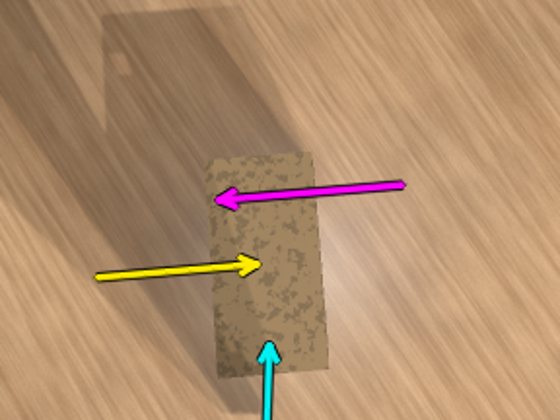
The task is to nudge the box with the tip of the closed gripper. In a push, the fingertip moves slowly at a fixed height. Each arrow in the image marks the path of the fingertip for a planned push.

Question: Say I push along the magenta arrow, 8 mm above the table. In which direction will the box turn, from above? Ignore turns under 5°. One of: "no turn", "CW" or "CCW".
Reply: CCW

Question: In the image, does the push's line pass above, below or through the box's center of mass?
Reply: Above it

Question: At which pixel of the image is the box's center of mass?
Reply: [270, 263]

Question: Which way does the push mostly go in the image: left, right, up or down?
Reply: left

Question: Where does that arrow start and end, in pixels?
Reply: From [401, 185] to [219, 200]
